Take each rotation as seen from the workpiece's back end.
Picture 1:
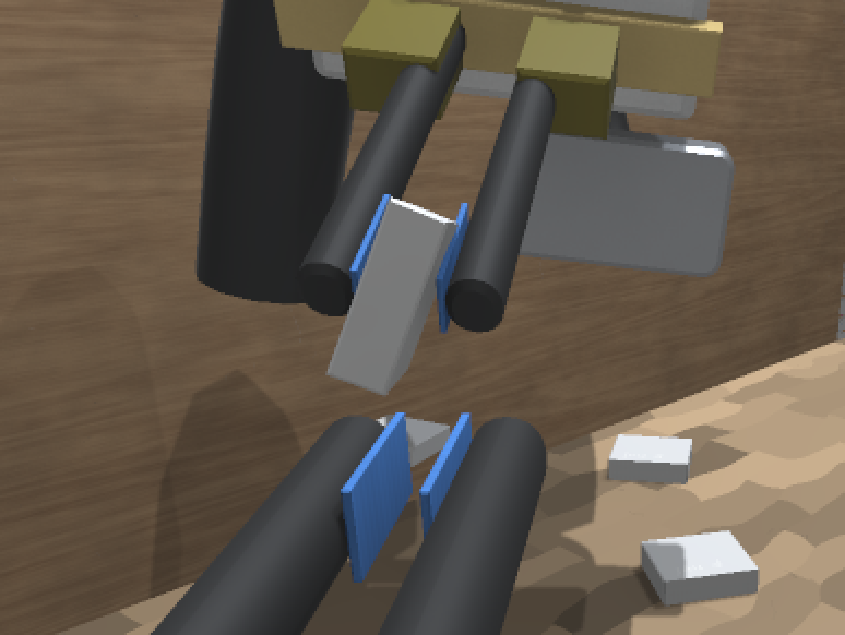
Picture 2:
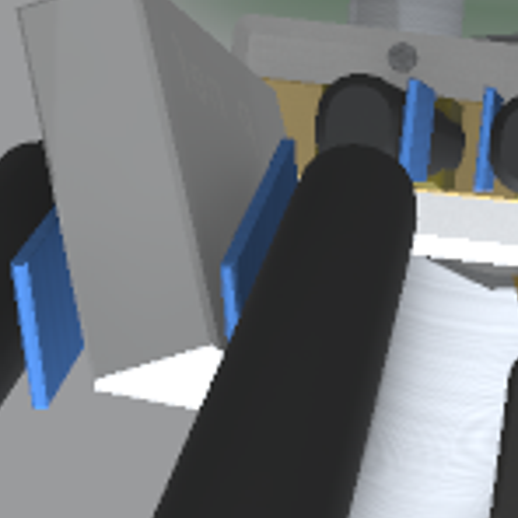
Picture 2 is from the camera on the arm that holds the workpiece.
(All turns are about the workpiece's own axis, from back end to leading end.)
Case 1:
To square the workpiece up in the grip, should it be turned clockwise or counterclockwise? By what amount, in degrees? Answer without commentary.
Clockwise, 16°
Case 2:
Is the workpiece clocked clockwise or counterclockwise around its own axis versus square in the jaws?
Counterclockwise
